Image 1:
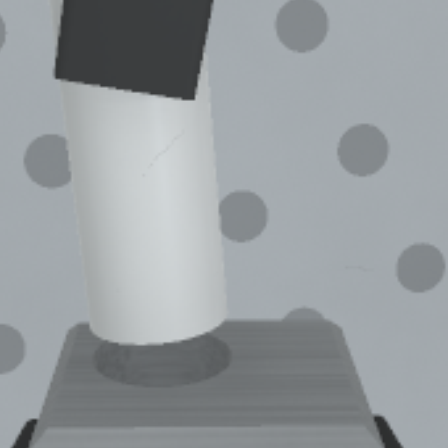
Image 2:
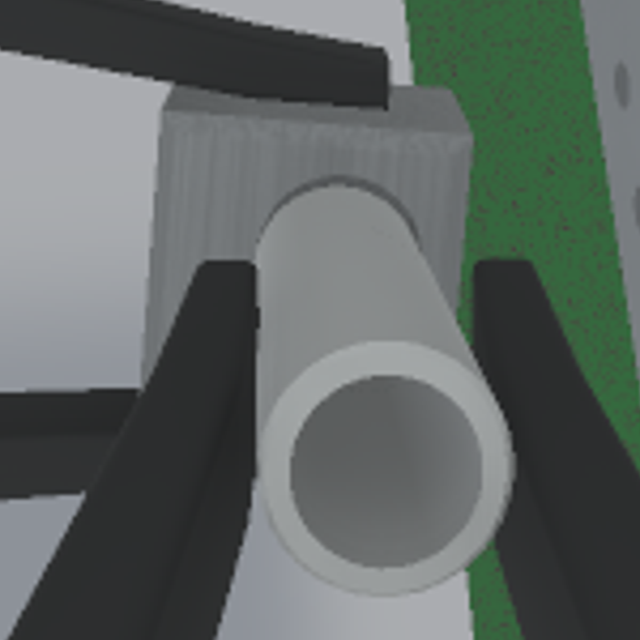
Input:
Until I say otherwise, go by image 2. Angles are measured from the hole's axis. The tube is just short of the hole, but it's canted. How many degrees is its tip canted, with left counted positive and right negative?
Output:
+3°
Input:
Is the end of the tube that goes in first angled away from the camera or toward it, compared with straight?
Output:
away
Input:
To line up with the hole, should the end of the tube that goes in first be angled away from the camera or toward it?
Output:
toward
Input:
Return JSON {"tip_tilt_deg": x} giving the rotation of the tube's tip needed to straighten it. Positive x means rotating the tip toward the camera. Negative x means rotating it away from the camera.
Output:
{"tip_tilt_deg": 4}
